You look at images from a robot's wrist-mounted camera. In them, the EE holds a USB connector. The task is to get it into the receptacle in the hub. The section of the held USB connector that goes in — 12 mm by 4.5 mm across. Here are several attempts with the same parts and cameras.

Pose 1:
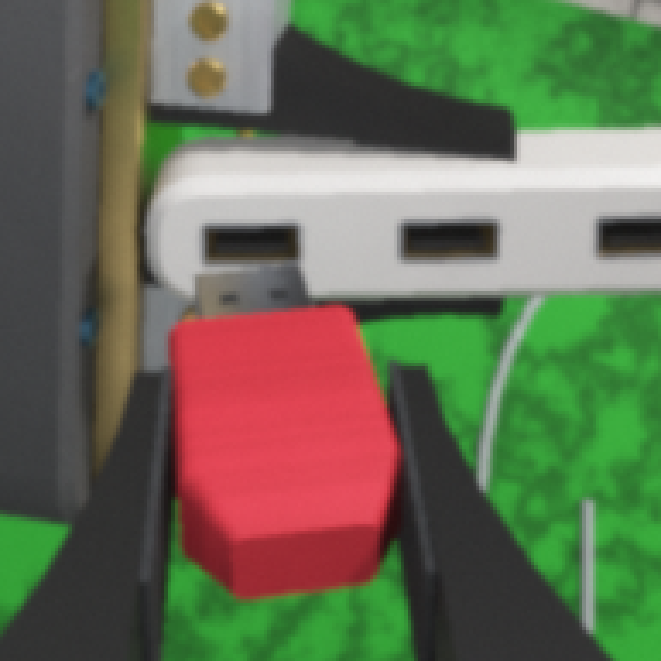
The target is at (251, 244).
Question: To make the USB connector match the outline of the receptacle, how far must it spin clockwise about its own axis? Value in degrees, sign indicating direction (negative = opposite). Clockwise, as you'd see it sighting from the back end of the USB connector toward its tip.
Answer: 0

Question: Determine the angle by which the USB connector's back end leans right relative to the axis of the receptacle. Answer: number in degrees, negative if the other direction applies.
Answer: 8

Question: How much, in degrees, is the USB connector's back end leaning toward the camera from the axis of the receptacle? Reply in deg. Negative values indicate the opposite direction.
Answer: -4

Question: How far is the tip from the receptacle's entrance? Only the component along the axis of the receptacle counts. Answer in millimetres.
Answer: 20 mm

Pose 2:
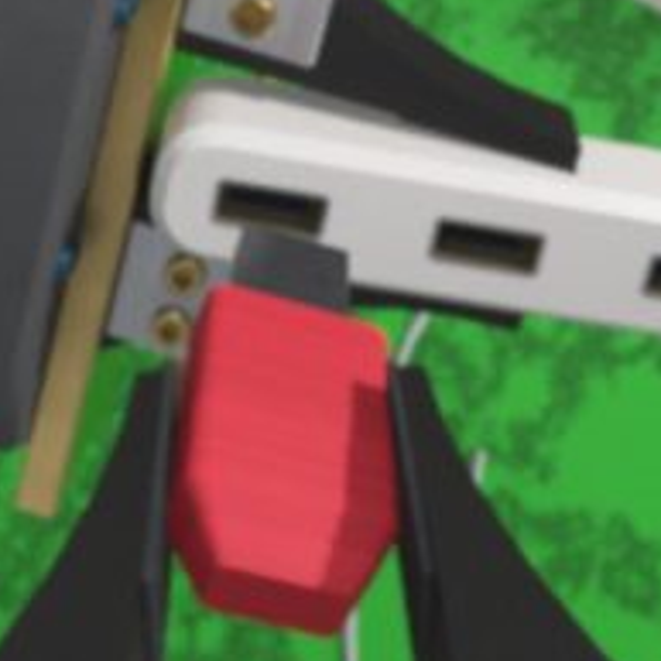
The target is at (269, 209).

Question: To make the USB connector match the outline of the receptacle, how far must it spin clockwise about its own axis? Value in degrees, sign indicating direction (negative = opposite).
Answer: -8

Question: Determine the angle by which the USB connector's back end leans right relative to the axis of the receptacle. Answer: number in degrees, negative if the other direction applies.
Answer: -2

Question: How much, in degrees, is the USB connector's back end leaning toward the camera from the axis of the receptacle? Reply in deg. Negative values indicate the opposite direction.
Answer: -11

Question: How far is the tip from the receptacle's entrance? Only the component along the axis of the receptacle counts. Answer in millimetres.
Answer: 7 mm

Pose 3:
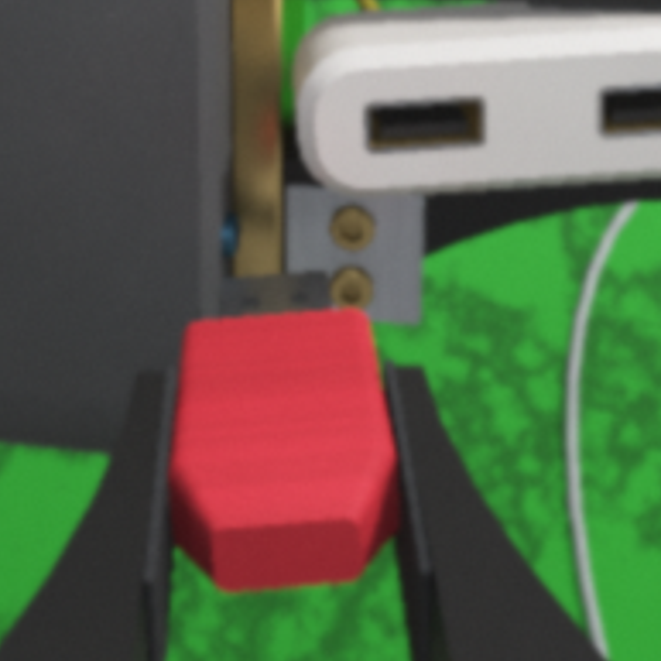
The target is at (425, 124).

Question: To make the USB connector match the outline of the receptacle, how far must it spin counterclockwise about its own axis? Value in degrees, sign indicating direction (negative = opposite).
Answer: -1

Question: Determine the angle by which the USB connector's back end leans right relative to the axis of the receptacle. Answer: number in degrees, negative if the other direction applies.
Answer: 0

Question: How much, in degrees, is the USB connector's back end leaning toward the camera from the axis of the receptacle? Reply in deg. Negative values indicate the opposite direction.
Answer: 0

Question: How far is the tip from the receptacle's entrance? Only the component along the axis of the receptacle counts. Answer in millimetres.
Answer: 1 mm

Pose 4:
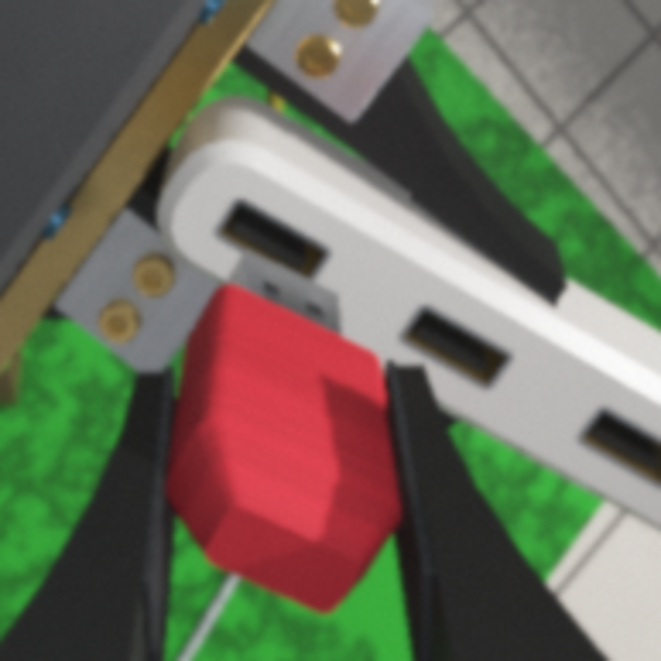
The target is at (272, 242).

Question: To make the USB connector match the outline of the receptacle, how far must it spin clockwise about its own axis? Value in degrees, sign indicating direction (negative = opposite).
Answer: 4

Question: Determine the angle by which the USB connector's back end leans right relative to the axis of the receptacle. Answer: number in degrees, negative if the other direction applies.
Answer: 0

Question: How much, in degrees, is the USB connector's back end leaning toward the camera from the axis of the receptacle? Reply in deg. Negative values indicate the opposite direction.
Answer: 0

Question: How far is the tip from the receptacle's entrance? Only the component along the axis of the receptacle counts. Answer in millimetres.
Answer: 7 mm
